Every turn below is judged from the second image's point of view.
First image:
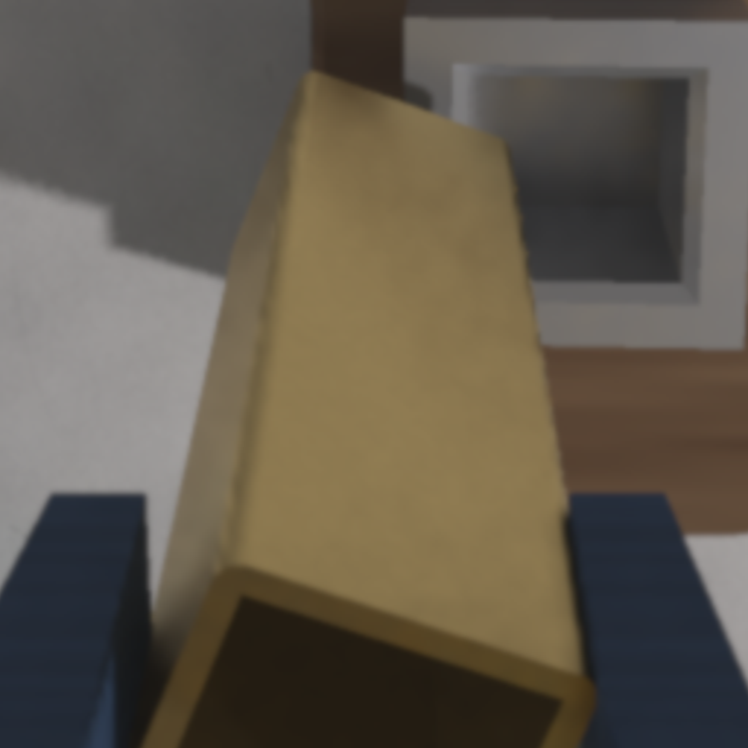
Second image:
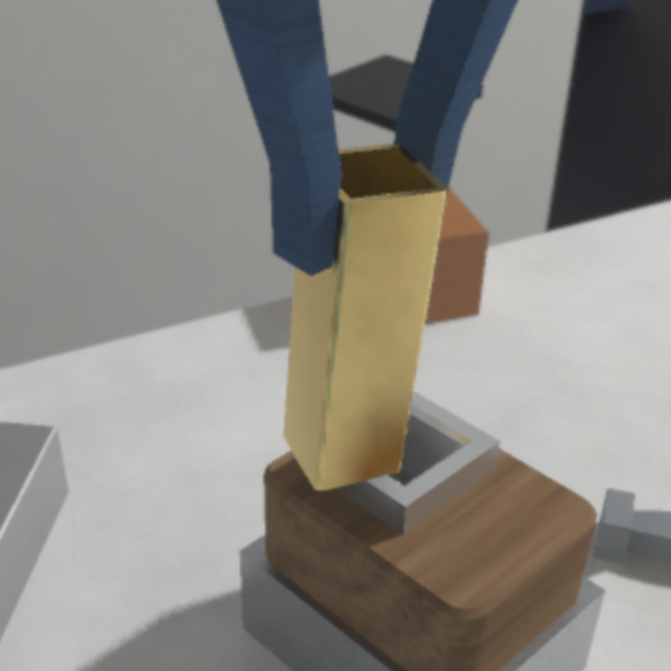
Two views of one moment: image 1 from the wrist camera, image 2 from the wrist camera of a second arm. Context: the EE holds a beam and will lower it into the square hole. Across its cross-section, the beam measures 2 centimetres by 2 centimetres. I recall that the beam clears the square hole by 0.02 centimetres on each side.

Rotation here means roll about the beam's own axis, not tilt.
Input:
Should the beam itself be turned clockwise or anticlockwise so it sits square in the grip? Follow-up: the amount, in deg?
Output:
anticlockwise, 21°
